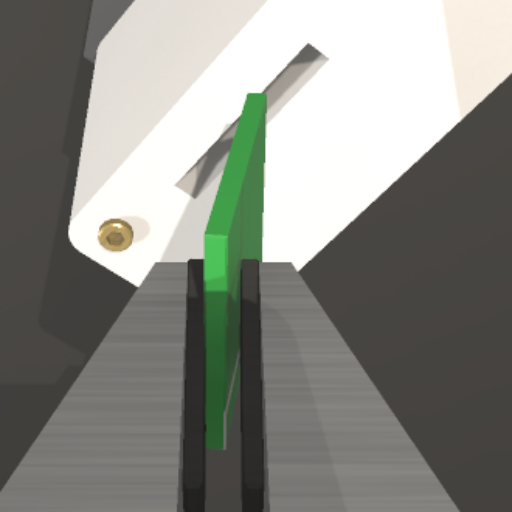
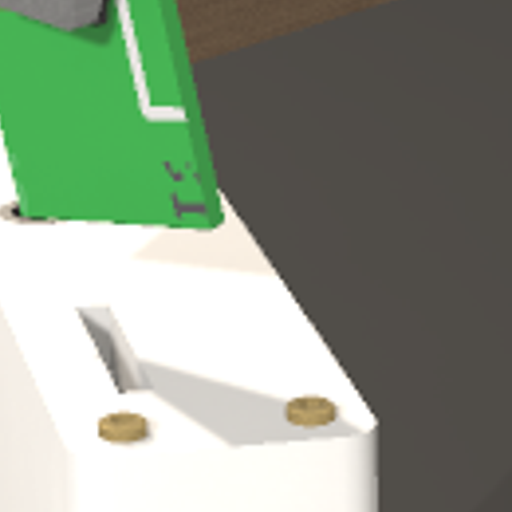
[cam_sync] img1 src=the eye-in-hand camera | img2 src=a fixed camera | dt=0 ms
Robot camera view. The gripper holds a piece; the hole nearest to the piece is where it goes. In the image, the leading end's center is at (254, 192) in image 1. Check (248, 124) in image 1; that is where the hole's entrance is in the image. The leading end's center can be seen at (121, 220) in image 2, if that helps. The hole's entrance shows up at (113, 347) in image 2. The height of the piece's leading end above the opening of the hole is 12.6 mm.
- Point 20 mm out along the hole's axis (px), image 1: (251, 223)
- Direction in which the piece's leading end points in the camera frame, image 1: [0.14, -0.57, 0.81]
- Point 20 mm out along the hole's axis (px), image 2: (106, 144)
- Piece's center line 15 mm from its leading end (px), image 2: (86, 69)
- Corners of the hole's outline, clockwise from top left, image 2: (75, 307), (109, 304), (154, 390), (119, 393)
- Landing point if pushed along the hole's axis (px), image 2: (126, 348)
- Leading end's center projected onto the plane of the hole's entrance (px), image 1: (253, 132)

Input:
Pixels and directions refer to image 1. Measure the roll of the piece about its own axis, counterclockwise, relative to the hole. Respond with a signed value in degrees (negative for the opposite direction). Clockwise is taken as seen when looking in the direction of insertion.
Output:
+39

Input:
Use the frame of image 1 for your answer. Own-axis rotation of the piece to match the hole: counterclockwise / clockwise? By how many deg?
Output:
Clockwise, 39°

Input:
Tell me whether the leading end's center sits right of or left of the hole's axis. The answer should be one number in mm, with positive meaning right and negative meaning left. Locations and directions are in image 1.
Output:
+0.5

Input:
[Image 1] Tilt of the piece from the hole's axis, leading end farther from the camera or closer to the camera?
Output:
Farther

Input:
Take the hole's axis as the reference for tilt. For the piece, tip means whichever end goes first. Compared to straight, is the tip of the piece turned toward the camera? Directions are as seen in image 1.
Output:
No

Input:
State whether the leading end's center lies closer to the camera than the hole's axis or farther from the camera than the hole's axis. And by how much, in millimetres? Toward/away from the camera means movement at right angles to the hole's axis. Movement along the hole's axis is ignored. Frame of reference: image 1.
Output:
Farther, 1.1 mm

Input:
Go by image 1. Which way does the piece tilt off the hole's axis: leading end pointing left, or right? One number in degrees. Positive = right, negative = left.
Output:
+7

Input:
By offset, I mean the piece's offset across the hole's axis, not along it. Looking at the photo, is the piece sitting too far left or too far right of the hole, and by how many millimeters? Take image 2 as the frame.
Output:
Too far right, 1.2 mm

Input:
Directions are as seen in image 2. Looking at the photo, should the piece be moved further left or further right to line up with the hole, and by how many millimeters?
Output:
Further left, 1.2 mm
